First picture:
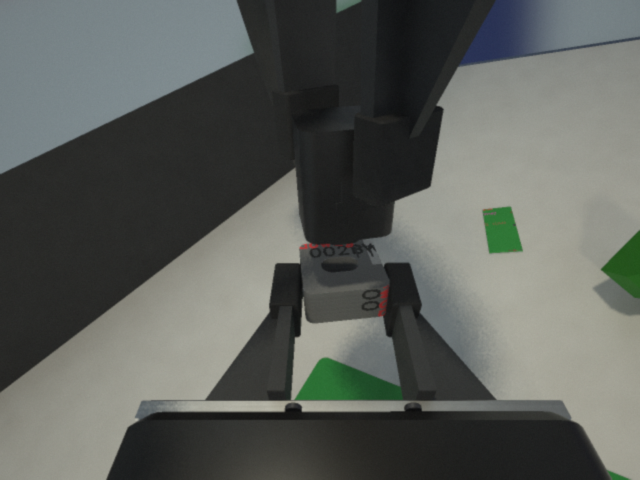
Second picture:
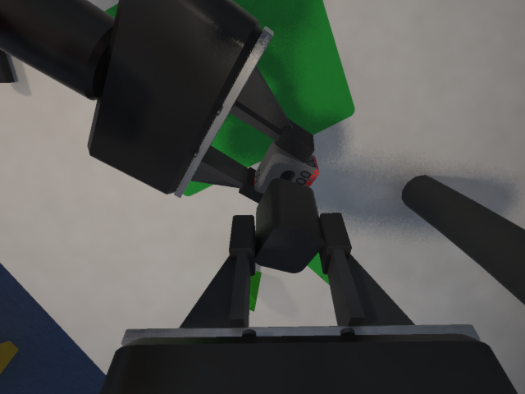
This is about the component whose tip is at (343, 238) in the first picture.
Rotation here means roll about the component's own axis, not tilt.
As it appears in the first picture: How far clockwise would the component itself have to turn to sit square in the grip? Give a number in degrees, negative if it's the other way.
-24
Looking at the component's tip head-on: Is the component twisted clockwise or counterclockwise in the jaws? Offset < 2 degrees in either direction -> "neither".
Counterclockwise
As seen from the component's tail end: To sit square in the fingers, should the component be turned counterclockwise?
Yes
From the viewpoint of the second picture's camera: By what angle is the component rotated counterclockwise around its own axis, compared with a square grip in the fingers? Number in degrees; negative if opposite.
-24
